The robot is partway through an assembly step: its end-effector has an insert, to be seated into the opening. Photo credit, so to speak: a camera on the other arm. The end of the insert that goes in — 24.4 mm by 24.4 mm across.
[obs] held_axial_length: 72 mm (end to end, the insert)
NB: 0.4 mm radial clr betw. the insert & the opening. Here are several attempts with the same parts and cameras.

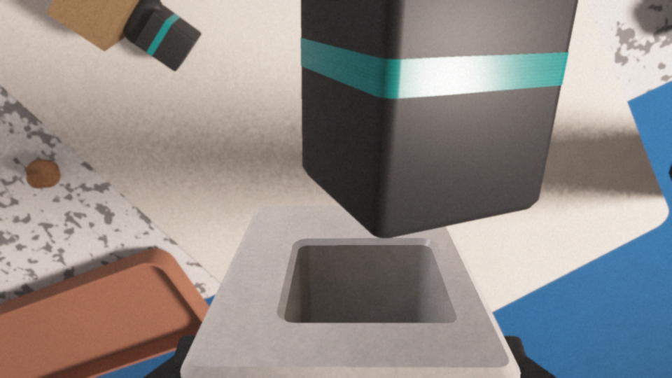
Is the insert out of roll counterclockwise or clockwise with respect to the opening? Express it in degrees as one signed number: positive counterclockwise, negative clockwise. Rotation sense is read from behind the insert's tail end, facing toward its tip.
25

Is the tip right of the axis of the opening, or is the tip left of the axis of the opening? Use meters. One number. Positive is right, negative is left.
0.0063

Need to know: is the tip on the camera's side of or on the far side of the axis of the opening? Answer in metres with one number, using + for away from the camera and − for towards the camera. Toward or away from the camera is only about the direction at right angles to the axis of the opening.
-0.0062

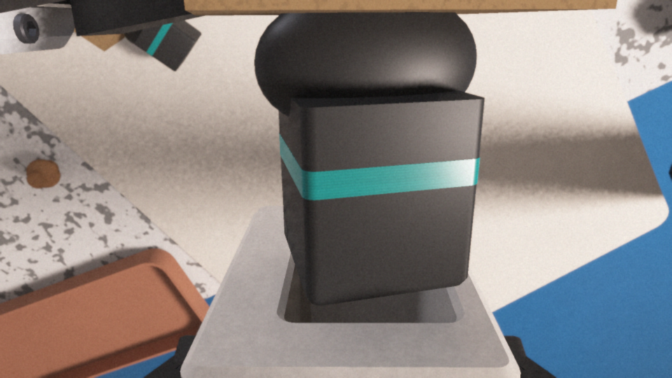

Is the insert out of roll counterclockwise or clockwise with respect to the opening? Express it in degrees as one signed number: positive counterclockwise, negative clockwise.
15

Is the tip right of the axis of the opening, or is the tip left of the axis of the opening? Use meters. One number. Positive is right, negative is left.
0.0000

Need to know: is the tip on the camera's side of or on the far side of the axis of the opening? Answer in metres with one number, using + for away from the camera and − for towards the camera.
0.0002

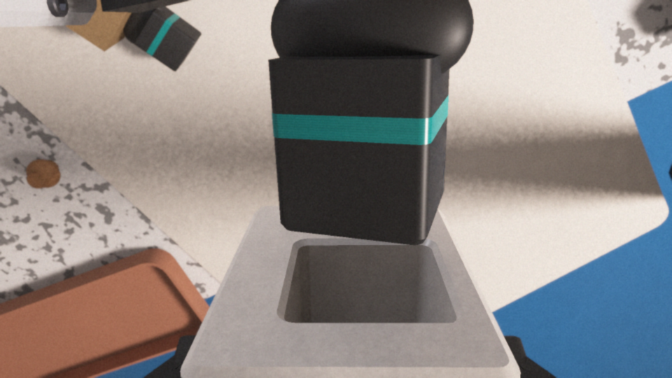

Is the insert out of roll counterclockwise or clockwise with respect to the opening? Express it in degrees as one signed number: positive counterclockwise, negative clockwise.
-17

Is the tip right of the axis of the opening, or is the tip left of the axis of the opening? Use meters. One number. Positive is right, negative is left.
0.0000

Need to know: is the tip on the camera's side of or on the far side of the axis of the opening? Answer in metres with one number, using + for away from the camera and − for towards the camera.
0.0096

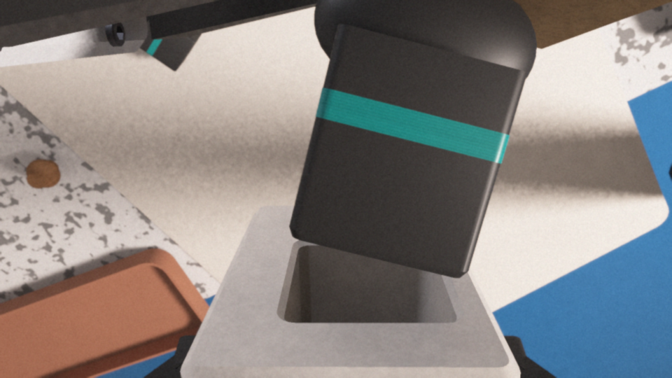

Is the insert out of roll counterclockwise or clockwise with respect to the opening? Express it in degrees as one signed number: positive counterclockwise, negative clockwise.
0

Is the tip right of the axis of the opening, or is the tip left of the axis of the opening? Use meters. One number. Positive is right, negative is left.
0.0005

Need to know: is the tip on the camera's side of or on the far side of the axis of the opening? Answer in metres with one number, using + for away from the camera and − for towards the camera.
-0.0033

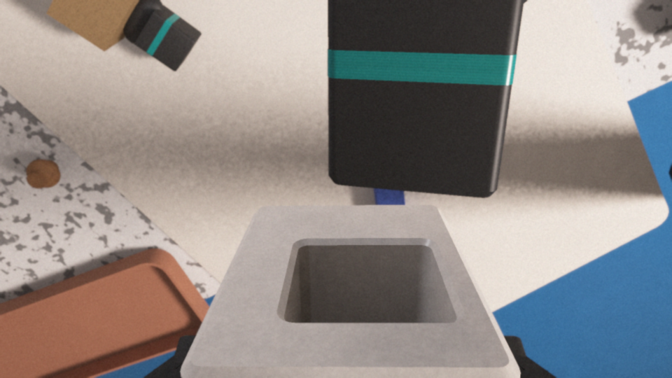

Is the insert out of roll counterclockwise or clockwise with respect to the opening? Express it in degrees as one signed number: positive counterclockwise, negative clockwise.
-12

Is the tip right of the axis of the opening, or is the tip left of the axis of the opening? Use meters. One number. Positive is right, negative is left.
0.0074

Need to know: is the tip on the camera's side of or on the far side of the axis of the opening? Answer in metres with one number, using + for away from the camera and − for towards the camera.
0.0072

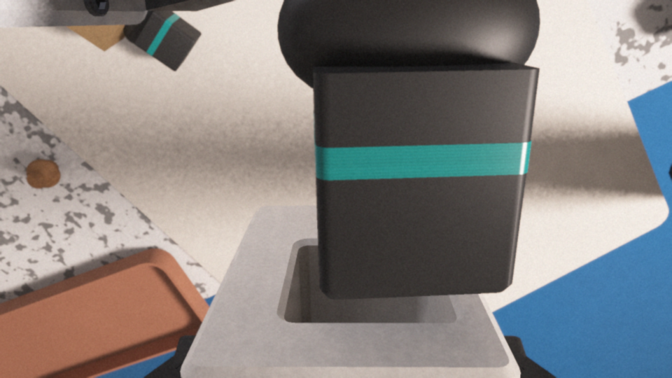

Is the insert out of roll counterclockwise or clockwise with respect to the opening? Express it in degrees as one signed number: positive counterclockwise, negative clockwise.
4

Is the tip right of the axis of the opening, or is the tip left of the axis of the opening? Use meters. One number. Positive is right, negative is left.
0.0052

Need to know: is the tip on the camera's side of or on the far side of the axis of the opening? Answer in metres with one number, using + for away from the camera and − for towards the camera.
-0.0064

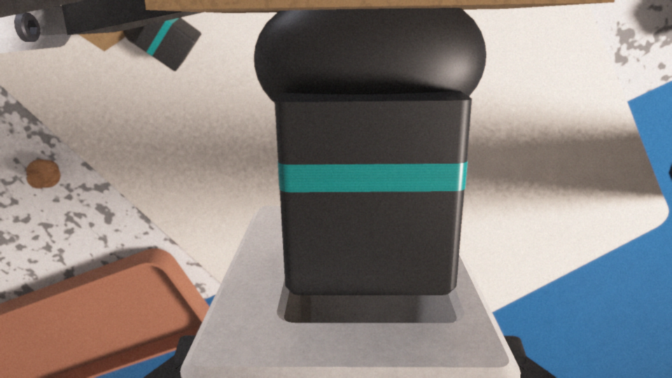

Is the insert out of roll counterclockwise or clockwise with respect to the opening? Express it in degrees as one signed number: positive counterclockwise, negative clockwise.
0

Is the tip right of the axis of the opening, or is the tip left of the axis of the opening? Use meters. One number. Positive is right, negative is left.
0.0000

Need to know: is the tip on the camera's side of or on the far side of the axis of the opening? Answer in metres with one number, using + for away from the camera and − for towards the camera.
0.0000

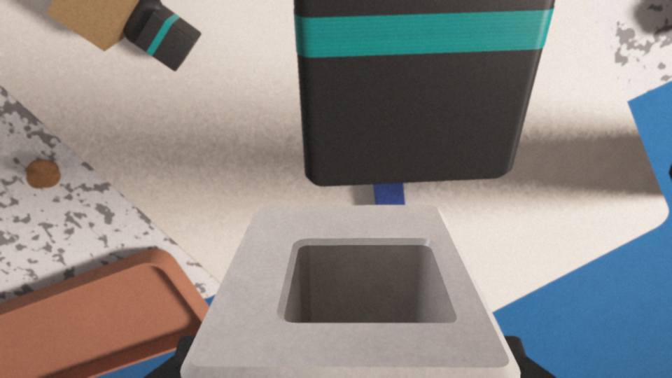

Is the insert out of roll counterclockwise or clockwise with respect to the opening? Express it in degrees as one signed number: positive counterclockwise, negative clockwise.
4

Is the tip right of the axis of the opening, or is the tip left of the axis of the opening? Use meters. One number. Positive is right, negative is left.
0.0037

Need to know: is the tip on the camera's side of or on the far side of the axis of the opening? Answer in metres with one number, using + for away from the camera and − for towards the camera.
-0.0059
